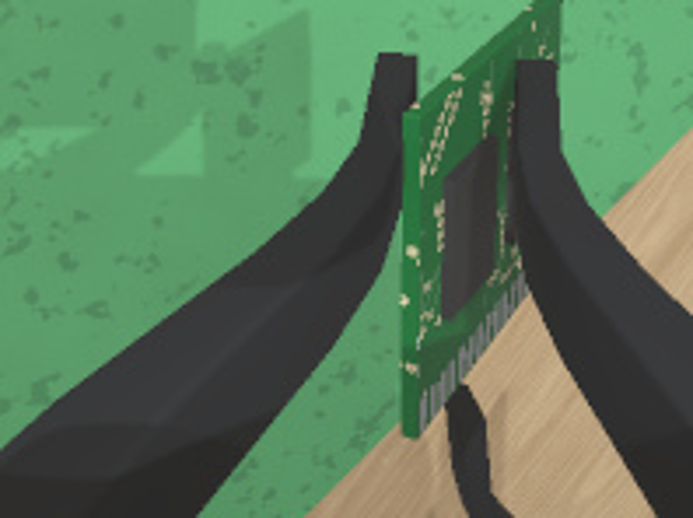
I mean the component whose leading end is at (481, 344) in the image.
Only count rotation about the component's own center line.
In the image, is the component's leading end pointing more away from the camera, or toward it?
Away
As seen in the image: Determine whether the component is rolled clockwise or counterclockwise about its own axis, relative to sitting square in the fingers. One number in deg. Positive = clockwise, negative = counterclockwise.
22.6
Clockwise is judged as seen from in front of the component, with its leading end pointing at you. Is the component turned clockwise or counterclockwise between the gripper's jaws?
Counterclockwise
